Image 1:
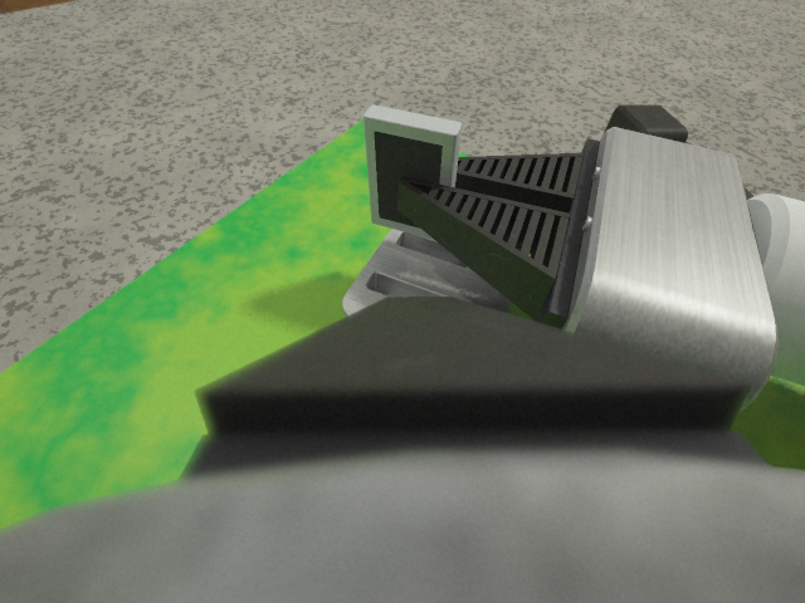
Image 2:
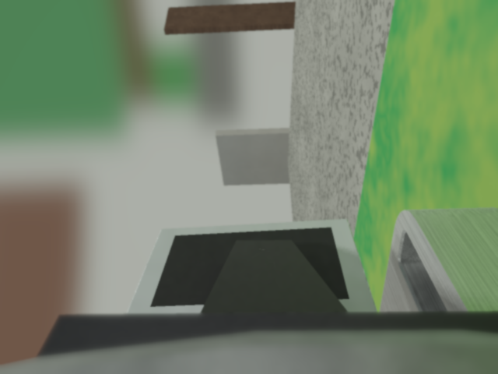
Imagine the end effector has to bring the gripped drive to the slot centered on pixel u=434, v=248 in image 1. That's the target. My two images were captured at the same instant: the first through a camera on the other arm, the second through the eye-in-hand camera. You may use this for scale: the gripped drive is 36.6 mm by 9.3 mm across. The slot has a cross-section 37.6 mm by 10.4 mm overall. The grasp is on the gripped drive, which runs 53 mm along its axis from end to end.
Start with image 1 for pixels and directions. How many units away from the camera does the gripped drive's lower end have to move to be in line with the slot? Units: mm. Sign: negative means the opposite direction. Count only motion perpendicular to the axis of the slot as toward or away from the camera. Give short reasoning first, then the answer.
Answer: Image 1: leading end at (410, 226), slot at (434, 248)
Image 2: leading end at (359, 272), slot at (427, 301)
Let g be the gap along the axis, d the offset away from image 1's camera, and s the offset to the right in image 1
s ≈ -12.4 mm
In image 1 it looks 8.8 mm out along the axis: 0.73 g + 0.69 d + 0.03 s = 8.8
In image 2 it looks 14.5 mm out along the axis: 0.94 g - 0.17 d - 0.31 s = 14.5
Solving: g = 11.5 mm, d = 1.1 mm
Final answer: -1.1

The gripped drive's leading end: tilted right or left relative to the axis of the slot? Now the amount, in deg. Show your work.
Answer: Leading end at (410, 226)
50 mm back along its center line: (412, 127)
If it were straight, that would be at (416, 125)
The difference has a component of 4.3 px left
At about 2.65 px/mm, that's 4.3 / 2.65 = 1.6 mm
Its rear end leans asin(1.6 / 50) = 2° that way, so its leading end points right
Final answer: right, 2°

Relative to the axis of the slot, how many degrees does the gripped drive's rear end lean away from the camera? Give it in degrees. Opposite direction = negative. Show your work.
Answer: Leading end at (410, 226)
50 mm back along its center line: (412, 127)
If it were straight, that would be at (416, 125)
The difference has a component of 2.7 px closer to the camera
At about 1.37 px/mm, that's 2.7 / 1.37 = 2.0 mm
Its rear end leans asin(2.0 / 50) = 2° that way, so its leading end points farther from the camera
Final answer: -2

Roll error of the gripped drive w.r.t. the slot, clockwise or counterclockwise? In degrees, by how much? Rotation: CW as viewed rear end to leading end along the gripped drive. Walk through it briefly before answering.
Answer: Across its leading end, its midline runs from (374, 217) to (447, 236)
Matched to the slot, that would run from (375, 215) to (446, 237)
So it's rolled about 3° counterclockwise
Final answer: counterclockwise, 3°
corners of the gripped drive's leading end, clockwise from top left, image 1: (378, 210), (450, 229), (444, 242), (370, 223)
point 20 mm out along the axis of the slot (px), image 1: (438, 216)
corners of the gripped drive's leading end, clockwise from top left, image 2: (346, 216), (378, 314), (376, 347), (346, 243)
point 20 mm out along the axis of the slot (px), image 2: (334, 303)
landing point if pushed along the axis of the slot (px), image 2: (407, 271)
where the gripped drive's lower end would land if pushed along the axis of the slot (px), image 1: (408, 244)

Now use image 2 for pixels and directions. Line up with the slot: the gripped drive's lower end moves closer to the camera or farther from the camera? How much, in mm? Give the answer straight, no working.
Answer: closer, 10.5 mm

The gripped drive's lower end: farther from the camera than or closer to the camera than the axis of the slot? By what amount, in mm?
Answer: farther, 10.5 mm
